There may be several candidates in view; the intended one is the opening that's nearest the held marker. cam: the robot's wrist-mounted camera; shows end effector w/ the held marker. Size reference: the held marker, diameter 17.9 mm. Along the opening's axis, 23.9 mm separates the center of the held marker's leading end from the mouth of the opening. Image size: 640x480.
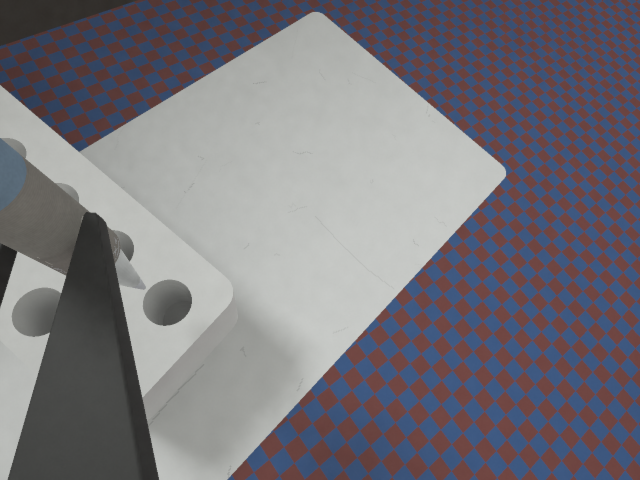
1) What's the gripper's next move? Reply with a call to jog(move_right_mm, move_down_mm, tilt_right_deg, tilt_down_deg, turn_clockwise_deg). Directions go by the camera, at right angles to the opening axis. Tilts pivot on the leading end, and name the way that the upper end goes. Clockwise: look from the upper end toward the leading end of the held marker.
jog(4.5, 0.2, 9, 1, 0)
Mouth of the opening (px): (167, 302)
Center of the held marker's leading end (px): (143, 287)
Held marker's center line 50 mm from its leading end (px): (68, 238)
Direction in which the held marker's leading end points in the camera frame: [0.01, 0.38, 0.92]
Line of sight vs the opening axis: 17°
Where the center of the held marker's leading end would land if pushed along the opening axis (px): (157, 301)
